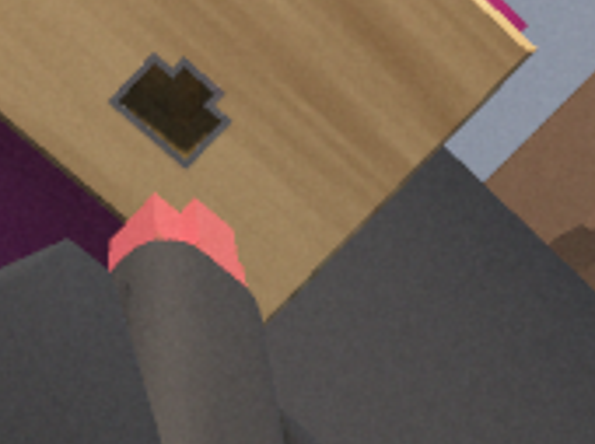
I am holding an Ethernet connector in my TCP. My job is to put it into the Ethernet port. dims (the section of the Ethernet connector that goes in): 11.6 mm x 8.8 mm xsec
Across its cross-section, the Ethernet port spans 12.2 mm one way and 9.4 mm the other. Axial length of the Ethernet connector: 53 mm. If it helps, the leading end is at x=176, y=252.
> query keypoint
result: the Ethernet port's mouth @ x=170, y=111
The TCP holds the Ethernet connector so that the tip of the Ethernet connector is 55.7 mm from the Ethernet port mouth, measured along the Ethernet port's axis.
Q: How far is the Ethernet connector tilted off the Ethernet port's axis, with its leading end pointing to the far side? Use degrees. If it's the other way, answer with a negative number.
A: 0
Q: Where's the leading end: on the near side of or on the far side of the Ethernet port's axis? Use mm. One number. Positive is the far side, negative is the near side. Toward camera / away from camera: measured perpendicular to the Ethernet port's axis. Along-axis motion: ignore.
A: -0.7
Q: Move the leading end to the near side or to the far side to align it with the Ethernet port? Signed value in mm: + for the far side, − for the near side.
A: 0.7
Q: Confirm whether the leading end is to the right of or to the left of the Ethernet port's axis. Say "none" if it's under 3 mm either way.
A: none
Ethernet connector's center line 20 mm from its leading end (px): x=180, y=334
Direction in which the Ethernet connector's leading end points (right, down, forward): [-0.06, -0.26, 0.96]
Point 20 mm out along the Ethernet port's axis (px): x=172, y=154
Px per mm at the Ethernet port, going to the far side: 7.2
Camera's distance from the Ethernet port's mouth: 20.4 cm
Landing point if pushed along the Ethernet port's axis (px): x=169, y=106
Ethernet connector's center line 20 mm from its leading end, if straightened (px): x=180, y=334
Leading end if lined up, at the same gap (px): x=177, y=259
